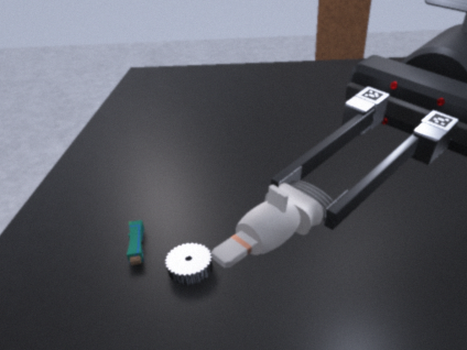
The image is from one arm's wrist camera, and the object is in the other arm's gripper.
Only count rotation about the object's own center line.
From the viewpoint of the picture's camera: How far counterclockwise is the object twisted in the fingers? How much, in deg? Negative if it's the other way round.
-1
